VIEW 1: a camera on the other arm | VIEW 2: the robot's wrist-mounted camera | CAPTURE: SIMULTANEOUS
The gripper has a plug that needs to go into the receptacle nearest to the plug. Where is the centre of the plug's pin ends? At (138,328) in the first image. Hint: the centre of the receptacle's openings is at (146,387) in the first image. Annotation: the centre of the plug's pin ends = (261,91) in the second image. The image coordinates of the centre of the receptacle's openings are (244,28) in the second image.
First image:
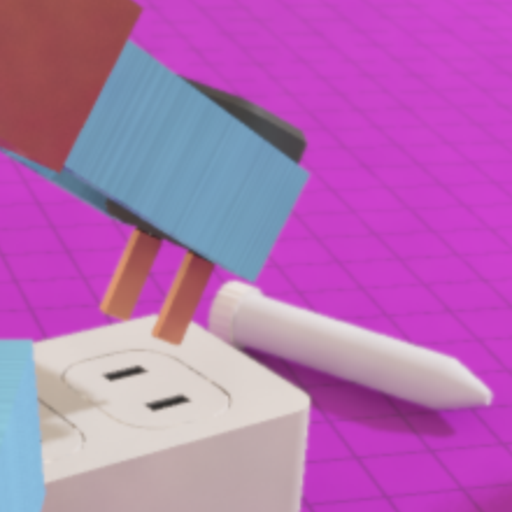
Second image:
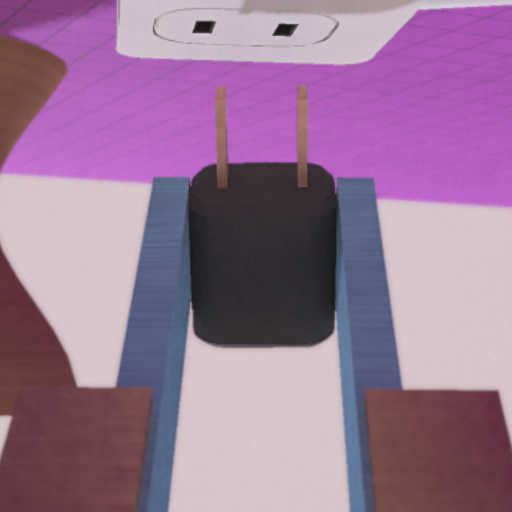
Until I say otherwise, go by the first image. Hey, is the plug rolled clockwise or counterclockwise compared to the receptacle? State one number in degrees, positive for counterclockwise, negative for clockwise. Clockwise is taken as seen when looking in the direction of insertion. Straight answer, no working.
8.2
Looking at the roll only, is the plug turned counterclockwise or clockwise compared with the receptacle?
counterclockwise
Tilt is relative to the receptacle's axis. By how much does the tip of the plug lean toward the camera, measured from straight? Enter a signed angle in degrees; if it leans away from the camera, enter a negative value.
22.0°
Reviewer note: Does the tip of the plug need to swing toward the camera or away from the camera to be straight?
The tip needs to swing 22.0° away from the camera.
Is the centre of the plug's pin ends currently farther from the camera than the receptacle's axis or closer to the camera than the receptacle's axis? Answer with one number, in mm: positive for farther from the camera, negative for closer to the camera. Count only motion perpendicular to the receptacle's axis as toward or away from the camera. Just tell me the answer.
2
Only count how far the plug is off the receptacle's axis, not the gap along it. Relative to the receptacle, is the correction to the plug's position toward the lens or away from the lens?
Toward the lens
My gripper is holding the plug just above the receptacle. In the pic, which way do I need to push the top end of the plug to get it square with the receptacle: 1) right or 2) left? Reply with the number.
2
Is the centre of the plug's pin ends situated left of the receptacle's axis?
yes
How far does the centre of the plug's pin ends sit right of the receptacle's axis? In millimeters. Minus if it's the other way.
-2
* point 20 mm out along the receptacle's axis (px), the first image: (151,277)
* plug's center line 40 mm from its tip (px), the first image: (235,106)
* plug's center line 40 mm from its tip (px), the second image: (263,318)
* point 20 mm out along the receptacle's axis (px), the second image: (243,156)
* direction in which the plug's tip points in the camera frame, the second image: [-0.02, -0.90, -0.43]
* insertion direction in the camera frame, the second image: [0.01, -1.00, 0.07]
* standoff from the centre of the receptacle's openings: 10 mm
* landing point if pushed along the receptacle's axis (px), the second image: (261,28)
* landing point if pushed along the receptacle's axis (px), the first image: (136,381)
